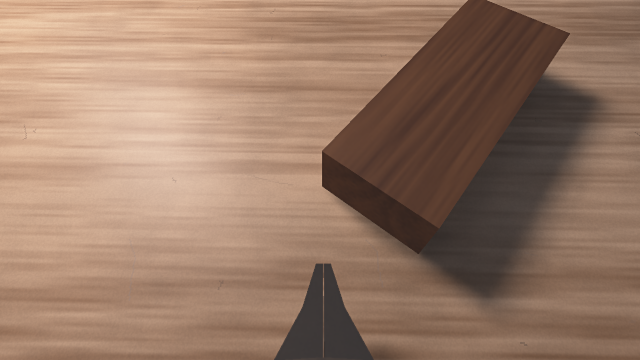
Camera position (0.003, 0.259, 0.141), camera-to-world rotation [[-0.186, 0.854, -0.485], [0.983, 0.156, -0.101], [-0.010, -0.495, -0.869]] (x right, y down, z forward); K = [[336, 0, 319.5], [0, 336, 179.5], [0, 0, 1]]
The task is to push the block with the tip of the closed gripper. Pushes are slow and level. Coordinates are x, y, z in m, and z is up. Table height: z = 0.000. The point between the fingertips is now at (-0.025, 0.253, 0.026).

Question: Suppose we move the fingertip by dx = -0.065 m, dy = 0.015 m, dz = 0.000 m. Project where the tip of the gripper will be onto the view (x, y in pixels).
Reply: (384, 130)

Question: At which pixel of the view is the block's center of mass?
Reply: (449, 108)

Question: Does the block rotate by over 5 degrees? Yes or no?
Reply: Yes

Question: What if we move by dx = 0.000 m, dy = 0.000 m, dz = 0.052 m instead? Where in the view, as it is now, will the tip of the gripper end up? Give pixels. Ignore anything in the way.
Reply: (323, 209)

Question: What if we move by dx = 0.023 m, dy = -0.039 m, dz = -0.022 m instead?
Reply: (211, 328)

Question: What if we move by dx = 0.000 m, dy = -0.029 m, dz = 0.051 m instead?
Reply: (193, 190)

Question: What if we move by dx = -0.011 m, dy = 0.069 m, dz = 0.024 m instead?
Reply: (578, 257)
